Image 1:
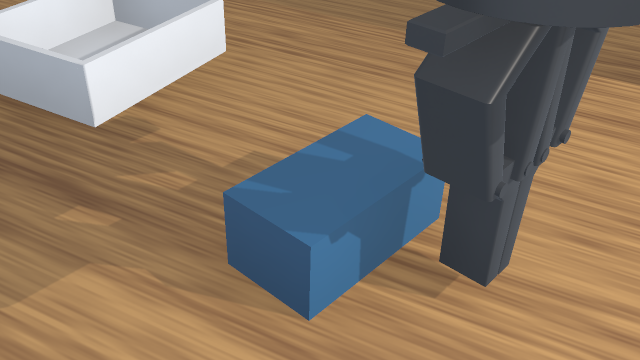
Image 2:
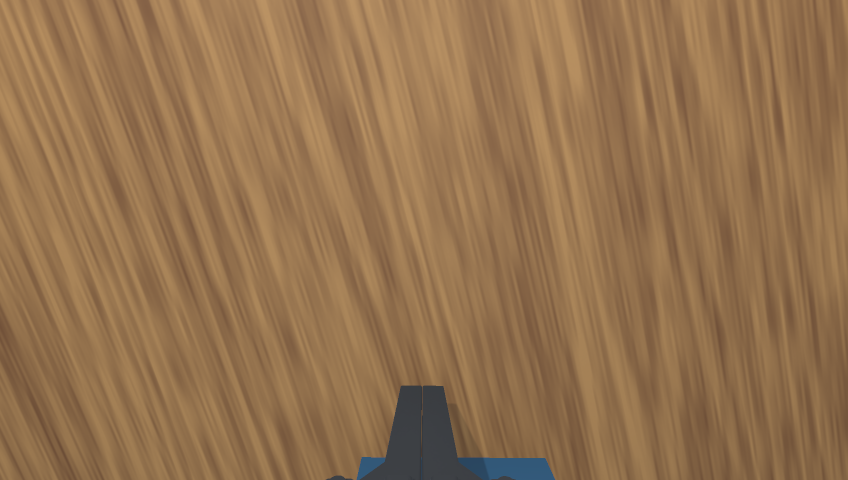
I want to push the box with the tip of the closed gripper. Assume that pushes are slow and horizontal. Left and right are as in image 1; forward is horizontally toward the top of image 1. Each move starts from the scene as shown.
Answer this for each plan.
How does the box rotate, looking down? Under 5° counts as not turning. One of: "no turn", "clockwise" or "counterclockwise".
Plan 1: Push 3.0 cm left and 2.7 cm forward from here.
counterclockwise
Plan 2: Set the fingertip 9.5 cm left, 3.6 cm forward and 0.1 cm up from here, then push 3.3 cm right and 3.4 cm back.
counterclockwise
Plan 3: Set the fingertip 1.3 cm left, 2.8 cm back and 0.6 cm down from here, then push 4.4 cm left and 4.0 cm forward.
clockwise
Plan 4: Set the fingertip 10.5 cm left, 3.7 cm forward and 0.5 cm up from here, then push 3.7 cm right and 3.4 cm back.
counterclockwise
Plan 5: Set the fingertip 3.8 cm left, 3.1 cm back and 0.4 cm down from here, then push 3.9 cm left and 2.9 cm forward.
clockwise
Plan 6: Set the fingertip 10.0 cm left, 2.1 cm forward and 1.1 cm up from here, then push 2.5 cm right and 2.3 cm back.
counterclockwise
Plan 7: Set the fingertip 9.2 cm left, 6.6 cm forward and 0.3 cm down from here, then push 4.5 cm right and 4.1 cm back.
no turn
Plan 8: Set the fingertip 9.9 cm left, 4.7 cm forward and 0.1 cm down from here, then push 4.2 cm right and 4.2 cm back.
counterclockwise
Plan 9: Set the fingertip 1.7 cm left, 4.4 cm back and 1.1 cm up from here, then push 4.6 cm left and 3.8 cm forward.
clockwise
